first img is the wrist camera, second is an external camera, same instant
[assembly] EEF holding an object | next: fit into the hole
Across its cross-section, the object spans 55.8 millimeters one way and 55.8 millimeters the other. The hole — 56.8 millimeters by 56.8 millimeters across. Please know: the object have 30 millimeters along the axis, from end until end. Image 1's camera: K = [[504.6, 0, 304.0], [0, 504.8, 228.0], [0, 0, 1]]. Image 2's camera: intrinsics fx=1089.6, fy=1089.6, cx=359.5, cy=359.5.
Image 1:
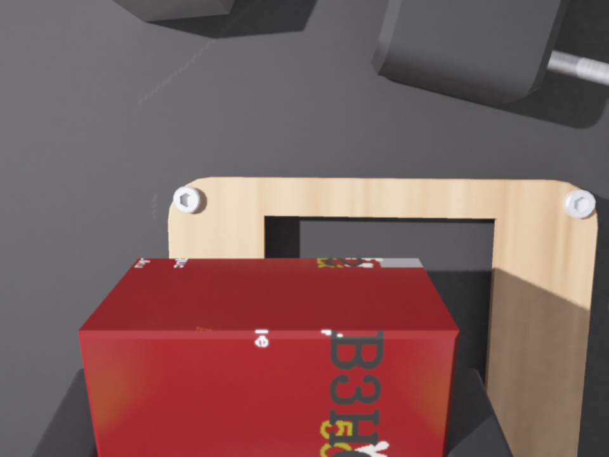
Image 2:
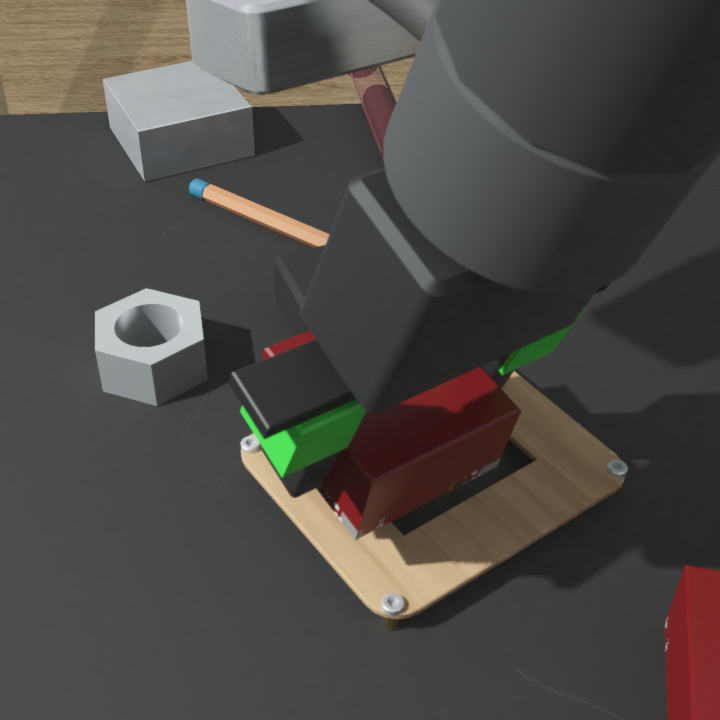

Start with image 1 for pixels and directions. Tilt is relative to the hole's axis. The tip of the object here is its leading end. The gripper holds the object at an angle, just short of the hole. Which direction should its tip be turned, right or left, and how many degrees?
Right, 4 degrees
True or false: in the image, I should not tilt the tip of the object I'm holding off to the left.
True
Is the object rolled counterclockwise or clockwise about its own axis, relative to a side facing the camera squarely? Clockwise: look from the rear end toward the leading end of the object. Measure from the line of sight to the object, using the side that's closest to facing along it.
counterclockwise
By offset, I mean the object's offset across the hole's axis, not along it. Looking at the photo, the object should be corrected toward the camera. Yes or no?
Yes
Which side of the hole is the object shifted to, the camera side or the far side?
The far side, 4 mm.
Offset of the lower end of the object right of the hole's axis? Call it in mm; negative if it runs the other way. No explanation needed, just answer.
-22
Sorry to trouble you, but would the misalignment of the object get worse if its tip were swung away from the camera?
No
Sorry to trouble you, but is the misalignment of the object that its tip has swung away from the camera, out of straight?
No
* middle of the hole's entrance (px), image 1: [376, 328]
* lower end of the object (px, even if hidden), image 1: [280, 375]
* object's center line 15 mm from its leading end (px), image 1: [276, 422]
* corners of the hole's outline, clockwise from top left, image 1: [263, 215], [497, 218], [484, 437], [265, 429]
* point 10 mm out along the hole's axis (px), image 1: [379, 343]
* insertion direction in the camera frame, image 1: [0.06, -0.15, 0.99]
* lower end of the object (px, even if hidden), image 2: [375, 439]
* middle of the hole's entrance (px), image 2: [419, 444]
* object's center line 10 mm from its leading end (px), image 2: [381, 419]
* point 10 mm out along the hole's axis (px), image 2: [420, 423]
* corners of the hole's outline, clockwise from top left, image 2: [303, 430], [431, 366], [537, 459], [404, 535]
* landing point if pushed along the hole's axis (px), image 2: [374, 480]
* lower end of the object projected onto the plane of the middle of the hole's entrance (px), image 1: [288, 342]
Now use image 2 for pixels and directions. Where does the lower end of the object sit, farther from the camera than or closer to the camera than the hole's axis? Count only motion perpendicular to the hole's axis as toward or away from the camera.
closer
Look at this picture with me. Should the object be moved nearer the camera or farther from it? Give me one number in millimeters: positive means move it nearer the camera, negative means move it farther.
-18 mm
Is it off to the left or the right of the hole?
left
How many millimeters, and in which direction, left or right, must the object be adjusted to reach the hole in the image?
14 mm, right
